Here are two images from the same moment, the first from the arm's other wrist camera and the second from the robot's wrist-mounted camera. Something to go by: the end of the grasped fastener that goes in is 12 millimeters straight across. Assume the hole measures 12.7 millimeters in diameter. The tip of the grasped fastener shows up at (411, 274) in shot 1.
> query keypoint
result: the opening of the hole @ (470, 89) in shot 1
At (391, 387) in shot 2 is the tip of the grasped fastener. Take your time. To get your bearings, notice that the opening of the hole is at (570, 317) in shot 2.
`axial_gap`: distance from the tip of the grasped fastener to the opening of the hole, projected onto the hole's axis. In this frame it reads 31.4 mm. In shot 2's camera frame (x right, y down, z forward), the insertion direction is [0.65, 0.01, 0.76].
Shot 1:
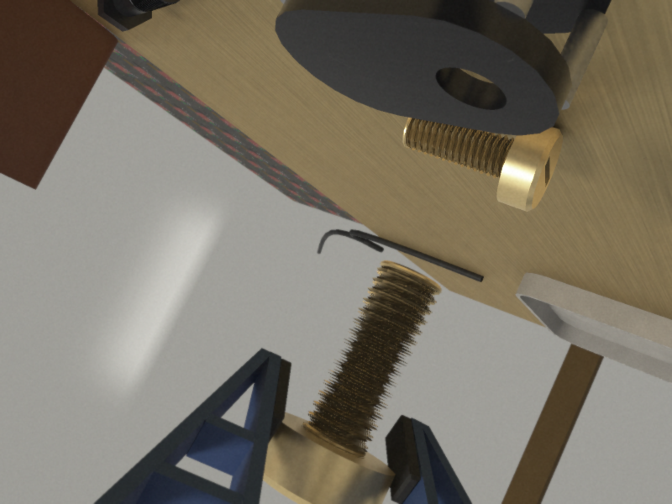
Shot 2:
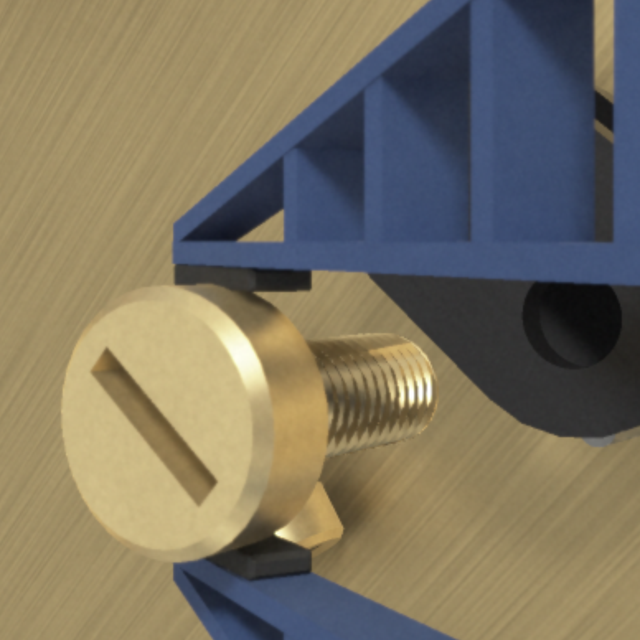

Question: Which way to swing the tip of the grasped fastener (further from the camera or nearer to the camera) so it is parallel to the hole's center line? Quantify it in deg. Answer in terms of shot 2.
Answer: 2 deg nearer

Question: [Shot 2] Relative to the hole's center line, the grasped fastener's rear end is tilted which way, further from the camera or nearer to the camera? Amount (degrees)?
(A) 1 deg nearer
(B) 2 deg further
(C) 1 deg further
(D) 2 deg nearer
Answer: D

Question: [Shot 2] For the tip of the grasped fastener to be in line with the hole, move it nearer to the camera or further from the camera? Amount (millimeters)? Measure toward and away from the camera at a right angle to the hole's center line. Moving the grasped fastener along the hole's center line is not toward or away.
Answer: 7.5 mm nearer

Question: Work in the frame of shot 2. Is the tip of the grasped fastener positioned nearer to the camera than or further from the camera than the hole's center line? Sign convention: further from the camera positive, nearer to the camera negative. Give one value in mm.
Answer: 7.5

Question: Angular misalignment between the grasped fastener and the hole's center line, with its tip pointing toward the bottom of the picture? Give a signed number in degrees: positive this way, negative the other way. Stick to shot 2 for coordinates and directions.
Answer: 0

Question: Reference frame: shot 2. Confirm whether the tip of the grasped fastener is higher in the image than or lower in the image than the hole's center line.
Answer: Lower

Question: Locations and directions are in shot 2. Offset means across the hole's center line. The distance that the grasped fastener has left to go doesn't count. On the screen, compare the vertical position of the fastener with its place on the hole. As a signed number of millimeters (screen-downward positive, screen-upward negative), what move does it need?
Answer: -5.3 mm
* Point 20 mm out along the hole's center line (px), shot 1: (419, 195)
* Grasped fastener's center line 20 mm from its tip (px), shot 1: (361, 380)
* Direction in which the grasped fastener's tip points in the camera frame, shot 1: [0.44, -0.89, 0.15]
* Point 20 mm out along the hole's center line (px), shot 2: (495, 324)
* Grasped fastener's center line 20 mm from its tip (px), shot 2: (286, 403)
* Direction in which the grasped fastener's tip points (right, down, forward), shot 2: [0.63, 0.02, 0.78]
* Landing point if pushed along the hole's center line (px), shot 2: (521, 367)
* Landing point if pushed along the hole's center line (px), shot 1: (486, 116)
